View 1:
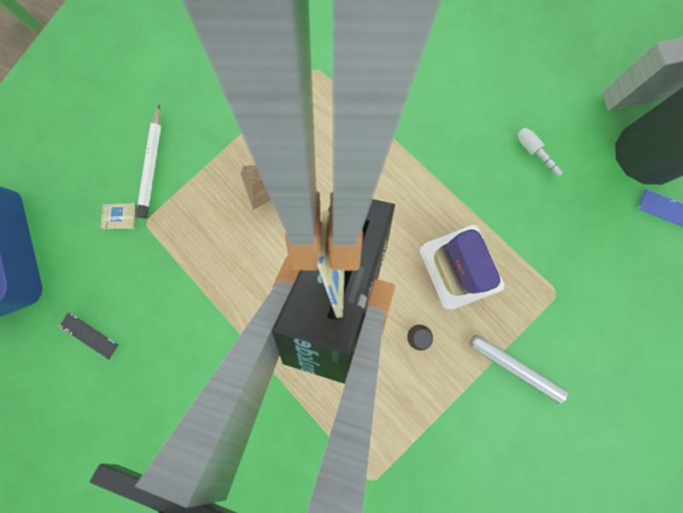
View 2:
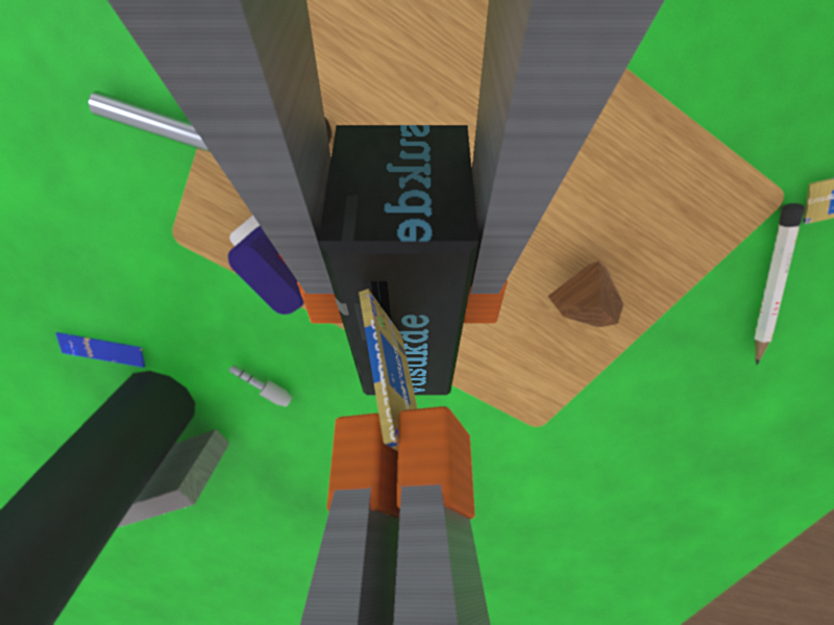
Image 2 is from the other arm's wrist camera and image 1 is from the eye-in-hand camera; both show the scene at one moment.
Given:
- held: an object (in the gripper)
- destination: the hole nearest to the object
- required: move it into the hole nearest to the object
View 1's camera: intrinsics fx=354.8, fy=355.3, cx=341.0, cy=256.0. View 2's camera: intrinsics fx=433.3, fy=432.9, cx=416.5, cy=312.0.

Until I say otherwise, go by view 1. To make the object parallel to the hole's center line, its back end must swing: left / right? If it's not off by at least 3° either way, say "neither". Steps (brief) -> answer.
Leading end at (340, 290)
30 mm back along its center line: (324, 239)
If it were straight, that would be at (342, 242)
The difference has a component of 17.8 px left
At about 3.04 px/mm, that's 17.8 / 3.04 = 5.9 mm
Its back end leans asin(5.9 / 30) = 11° that way, so its leading end points right
Answer: Right
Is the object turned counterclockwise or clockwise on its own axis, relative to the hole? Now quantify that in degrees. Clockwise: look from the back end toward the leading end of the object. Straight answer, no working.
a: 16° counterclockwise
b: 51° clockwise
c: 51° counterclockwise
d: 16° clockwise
a
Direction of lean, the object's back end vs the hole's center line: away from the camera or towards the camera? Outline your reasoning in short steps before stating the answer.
Leading end at (340, 290)
30 mm back along its center line: (324, 239)
If it were straight, that would be at (342, 242)
The difference has a component of 3.9 px away from the camera
At about 2.37 px/mm, that's 3.9 / 2.37 = 1.6 mm
Its back end leans asin(1.6 / 30) = 3° that way, so its leading end points towards the camera
Answer: Away
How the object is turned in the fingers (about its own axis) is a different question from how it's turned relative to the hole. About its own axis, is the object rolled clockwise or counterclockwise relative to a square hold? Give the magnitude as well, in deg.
2° clockwise
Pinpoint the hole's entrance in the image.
(340, 291)
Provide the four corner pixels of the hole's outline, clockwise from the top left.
(345, 265), (353, 267), (335, 320), (326, 317)
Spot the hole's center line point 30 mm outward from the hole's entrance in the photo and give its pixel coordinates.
(342, 243)
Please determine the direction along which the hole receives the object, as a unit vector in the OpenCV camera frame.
[-0.02, 0.60, 0.80]
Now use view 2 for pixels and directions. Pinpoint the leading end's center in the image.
(382, 315)
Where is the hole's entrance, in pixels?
(382, 312)
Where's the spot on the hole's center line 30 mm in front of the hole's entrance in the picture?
(376, 442)
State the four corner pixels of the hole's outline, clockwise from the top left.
(370, 281), (387, 281), (393, 338), (379, 338)
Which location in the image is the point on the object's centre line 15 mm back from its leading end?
(393, 374)
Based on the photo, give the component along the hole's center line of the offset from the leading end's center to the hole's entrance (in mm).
1.0
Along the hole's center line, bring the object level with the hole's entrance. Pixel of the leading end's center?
(382, 312)
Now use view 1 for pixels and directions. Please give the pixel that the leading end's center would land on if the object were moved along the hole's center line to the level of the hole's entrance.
(340, 291)
